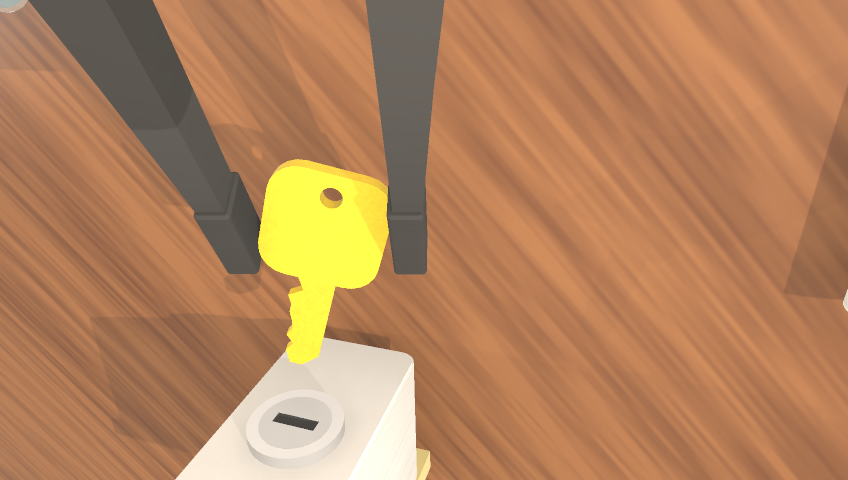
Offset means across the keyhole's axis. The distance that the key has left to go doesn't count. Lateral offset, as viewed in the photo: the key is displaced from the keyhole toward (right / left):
Right

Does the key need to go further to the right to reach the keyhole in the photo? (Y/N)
N

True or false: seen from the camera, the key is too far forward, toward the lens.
False

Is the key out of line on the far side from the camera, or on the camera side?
On the far side from the camera, 9.5 mm.

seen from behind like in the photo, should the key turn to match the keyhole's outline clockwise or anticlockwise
clockwise

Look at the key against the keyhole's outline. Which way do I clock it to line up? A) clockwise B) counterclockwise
A

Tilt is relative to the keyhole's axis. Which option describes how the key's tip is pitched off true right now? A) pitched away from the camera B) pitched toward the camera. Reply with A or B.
A

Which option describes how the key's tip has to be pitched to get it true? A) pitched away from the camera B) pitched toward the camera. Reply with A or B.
B

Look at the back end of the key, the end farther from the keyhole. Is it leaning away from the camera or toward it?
Toward it

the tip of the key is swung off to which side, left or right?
left

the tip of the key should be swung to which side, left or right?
right

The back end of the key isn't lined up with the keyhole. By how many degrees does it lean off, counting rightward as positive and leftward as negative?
+14°
